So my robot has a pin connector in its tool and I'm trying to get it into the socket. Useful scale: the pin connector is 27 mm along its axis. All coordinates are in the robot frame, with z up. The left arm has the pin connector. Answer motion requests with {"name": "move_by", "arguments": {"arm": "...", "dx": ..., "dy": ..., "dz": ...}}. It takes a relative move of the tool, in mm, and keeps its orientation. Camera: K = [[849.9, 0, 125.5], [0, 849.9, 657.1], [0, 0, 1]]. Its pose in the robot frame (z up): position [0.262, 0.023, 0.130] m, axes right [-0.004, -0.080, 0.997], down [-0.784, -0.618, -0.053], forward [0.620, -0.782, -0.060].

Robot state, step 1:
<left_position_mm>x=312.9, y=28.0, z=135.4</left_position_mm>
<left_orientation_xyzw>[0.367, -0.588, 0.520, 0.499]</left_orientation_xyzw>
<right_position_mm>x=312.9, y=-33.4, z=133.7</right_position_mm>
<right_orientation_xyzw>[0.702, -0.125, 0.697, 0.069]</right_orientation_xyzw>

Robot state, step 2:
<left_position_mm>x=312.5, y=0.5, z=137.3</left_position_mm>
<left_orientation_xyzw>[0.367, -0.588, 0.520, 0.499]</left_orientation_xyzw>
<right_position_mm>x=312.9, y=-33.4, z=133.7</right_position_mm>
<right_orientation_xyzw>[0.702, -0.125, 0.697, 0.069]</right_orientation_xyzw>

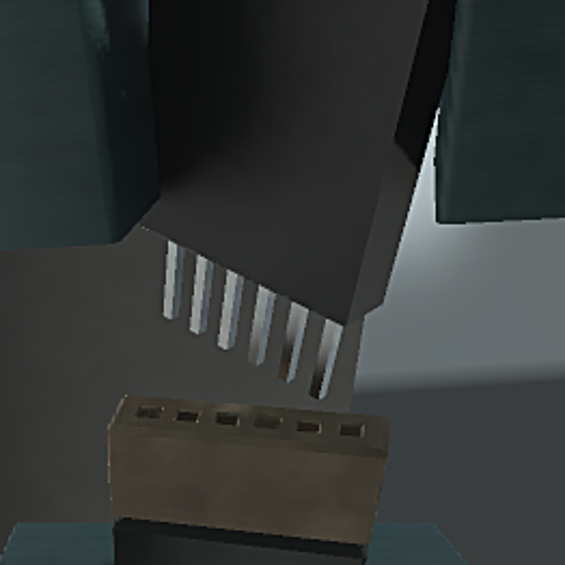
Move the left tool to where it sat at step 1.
{"name": "move_by", "arguments": {"arm": "left", "dx": 0.4, "dy": 27.5, "dz": -1.9}}
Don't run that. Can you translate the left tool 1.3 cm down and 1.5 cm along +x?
{"name": "move_by", "arguments": {"arm": "left", "dx": 15.0, "dy": 0.0, "dz": -13.0}}
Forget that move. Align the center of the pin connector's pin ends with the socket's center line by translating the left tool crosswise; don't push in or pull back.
{"name": "move_by", "arguments": {"arm": "left", "dx": -5.6, "dy": 0.7, "dz": 0.0}}
